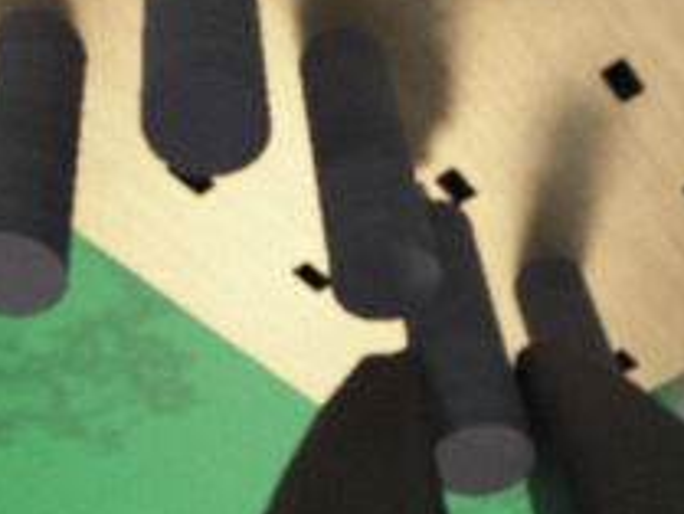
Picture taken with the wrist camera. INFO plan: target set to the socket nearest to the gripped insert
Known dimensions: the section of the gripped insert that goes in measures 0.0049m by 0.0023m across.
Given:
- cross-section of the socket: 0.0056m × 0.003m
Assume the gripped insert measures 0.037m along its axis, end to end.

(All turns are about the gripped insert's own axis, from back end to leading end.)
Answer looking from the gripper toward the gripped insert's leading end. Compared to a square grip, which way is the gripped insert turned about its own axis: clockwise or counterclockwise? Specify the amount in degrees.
25° counterclockwise
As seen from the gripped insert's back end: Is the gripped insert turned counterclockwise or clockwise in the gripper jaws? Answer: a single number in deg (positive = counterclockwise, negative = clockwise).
25
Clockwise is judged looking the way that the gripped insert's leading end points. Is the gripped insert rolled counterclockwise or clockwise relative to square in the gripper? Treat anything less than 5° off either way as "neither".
Counterclockwise
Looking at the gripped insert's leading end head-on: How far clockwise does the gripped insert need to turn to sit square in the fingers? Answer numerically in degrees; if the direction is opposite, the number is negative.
-25
